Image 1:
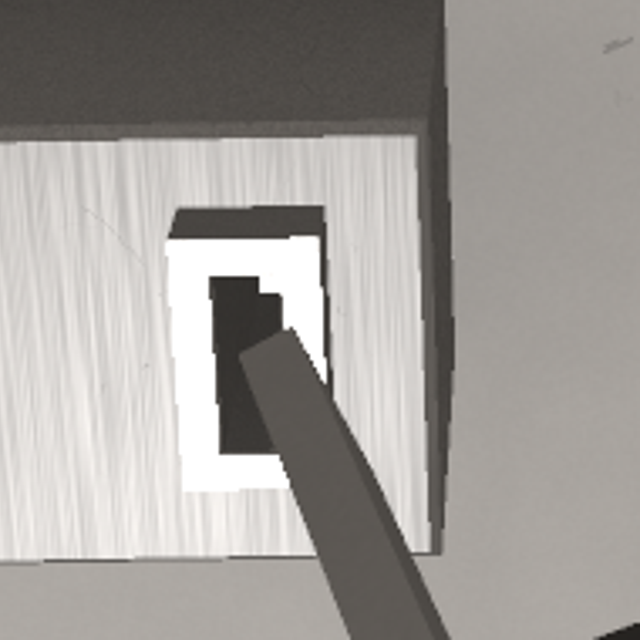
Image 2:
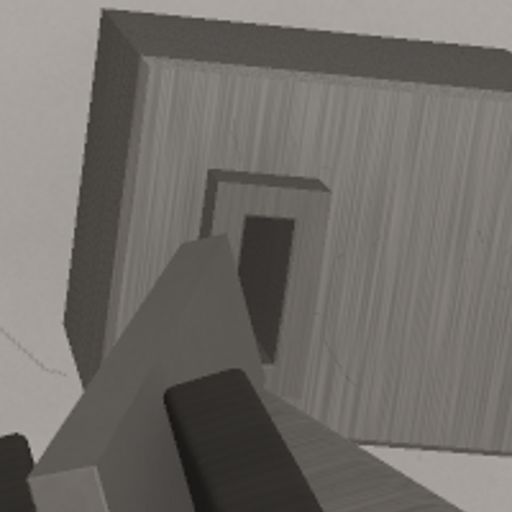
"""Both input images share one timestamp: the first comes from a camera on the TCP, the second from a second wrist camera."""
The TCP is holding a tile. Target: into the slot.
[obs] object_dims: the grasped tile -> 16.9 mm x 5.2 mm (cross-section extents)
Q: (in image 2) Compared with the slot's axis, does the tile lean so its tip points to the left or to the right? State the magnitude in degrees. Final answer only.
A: right, 17°
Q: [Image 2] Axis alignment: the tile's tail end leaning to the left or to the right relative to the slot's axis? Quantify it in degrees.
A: left, 17°
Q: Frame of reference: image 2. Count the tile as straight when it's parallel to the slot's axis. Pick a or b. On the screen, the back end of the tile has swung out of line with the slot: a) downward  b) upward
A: b
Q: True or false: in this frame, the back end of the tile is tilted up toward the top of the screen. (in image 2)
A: True
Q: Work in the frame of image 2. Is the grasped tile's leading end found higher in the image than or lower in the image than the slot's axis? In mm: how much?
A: higher, 0.5 mm
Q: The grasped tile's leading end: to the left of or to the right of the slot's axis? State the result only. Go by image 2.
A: left
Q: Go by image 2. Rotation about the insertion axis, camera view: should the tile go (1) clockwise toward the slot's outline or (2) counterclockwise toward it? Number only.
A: 1
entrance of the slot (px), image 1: (249, 366)
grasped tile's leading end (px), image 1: (306, 413)
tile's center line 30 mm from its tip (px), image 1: (393, 617)
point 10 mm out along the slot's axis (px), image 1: (236, 426)
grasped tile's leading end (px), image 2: (224, 310)
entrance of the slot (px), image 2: (260, 292)
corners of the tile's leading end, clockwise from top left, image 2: (181, 242), (227, 232), (266, 378), (220, 387)
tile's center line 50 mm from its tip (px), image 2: (151, 461)
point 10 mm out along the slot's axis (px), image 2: (278, 318)
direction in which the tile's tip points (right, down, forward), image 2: [0.24, -0.16, 0.96]
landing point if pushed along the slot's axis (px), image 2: (210, 288)
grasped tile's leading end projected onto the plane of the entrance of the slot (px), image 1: (315, 363)
